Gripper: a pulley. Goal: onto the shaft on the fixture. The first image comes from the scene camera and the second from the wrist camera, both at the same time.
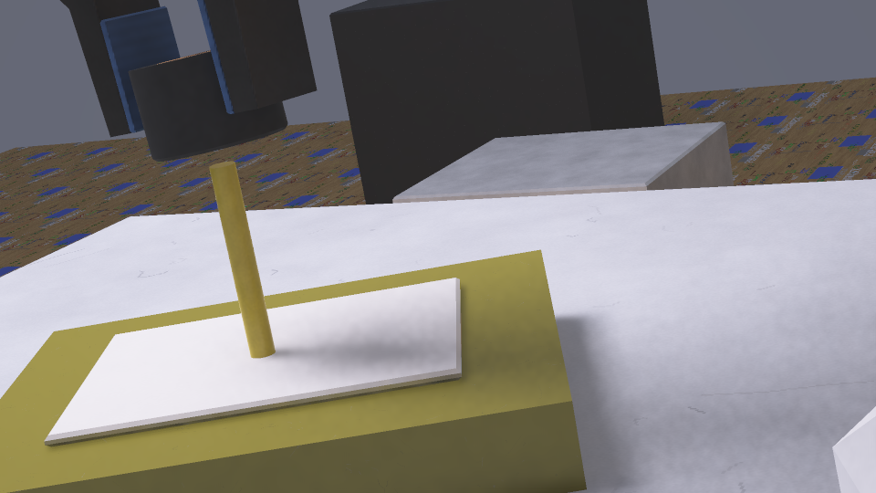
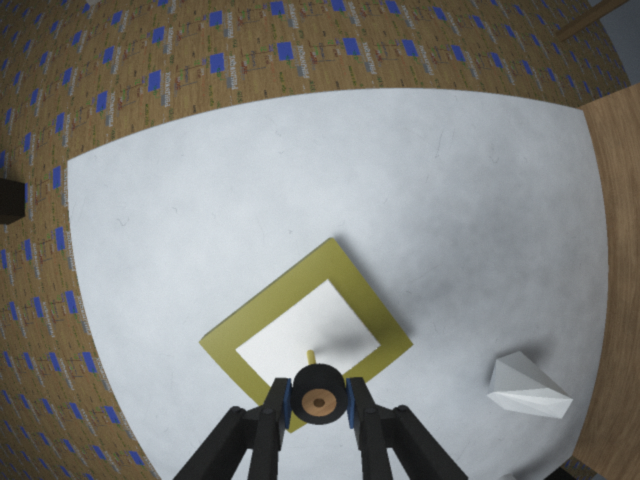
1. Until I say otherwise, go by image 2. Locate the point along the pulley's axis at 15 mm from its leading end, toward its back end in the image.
(319, 397)
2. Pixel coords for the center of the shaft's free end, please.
(316, 381)
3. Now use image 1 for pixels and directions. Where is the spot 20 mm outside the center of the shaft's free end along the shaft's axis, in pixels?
(203, 79)
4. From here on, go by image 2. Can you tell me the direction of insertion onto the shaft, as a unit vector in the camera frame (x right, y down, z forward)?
[-0.13, -0.01, 0.99]
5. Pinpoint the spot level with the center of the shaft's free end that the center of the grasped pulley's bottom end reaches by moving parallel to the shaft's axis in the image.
(318, 381)
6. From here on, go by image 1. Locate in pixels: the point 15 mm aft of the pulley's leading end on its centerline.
(204, 80)
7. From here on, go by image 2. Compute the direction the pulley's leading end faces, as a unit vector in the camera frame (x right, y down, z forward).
[-0.02, 0.01, 1.00]
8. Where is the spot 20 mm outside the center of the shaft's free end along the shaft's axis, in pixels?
(319, 398)
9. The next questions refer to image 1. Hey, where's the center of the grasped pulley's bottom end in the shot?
(221, 144)
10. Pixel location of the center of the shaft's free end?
(222, 164)
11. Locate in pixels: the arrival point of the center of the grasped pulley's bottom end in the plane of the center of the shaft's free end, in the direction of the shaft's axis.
(225, 164)
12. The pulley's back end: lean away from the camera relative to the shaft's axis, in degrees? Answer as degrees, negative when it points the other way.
6
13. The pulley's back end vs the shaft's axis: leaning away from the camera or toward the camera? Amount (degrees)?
away, 6°
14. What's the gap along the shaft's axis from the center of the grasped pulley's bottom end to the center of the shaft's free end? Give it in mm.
5 mm
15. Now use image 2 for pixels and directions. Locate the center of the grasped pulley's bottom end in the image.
(318, 385)
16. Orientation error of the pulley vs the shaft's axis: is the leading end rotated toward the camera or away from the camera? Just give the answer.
away
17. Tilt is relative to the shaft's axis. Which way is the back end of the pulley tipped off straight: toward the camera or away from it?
The back end is tipped toward the camera.
